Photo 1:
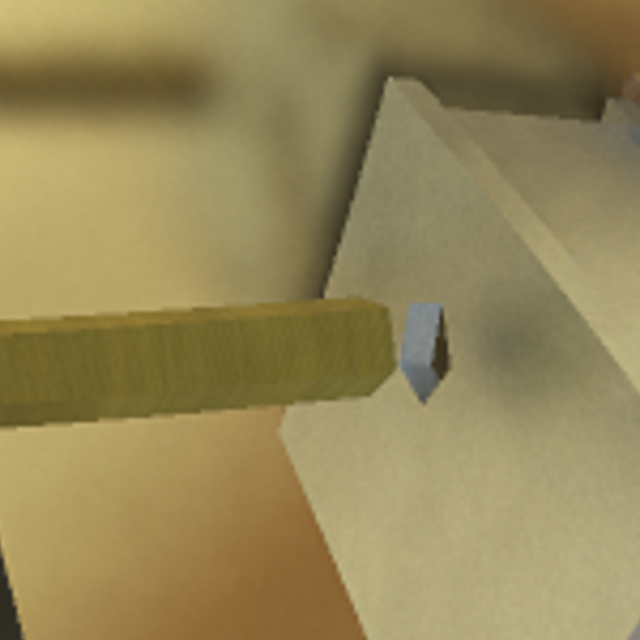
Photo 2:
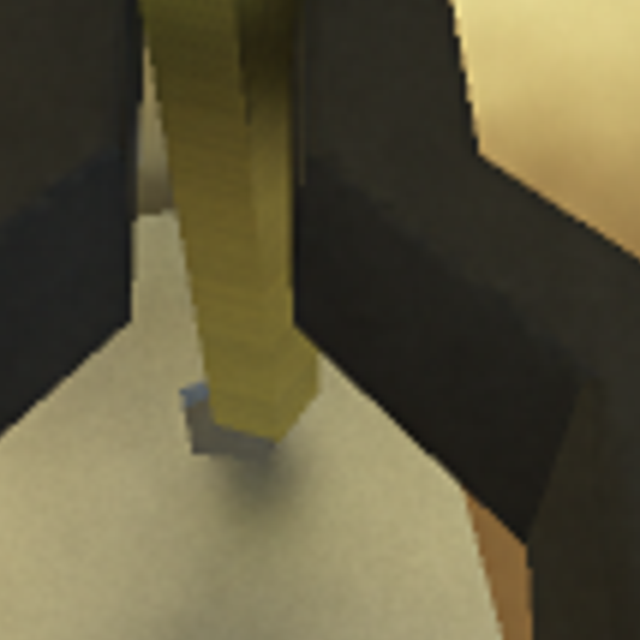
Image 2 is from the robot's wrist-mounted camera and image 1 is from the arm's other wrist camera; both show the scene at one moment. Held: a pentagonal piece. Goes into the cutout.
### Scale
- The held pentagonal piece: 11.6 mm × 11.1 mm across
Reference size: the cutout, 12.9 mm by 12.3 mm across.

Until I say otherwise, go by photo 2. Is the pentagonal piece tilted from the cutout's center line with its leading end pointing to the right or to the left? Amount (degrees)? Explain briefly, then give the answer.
Leading end at (262, 394)
50 mm back along its center line: (232, 144)
If it were straight, that would be at (269, 114)
The difference has a component of 36.8 px to the left
At about 12.08 px/mm, that's 36.8 / 12.08 = 3.0 mm
Its rear end leans asin(3.0 / 50) = 3° that way, so its leading end points to the right
So: 3° right
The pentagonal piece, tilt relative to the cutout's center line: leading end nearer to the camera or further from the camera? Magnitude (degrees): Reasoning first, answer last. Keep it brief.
Leading end at (262, 394)
50 mm back along its center line: (232, 144)
If it were straight, that would be at (269, 114)
The difference has a component of 28.9 px nearer to the camera
At about 9.76 px/mm, that's 28.9 / 9.76 = 3.0 mm
Its rear end leans asin(3.0 / 50) = 3° that way, so its leading end points further from the camera
So: 3° further
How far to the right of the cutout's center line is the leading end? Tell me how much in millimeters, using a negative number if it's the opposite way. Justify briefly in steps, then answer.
Leading end at (262, 394), cutout at (235, 414)
Gap along the axis ≈ 8.4 mm
Pushed straight in, it lands at (261, 429)
Its miss has a component of 25.9 px to the right
Scale that way ≈ 9.22 px/mm
Offset = 25.9 / 9.22 = 2.8 mm
So: 2.8
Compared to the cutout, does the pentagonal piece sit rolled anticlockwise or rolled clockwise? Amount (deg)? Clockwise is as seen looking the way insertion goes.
11° clockwise
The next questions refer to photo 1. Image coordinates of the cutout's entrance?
(424, 348)
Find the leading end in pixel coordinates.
(376, 344)
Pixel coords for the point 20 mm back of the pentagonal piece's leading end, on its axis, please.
(217, 357)
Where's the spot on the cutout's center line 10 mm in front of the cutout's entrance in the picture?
(351, 348)
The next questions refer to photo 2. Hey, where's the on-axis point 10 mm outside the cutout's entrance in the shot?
(235, 370)
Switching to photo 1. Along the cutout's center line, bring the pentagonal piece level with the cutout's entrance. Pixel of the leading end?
(438, 345)
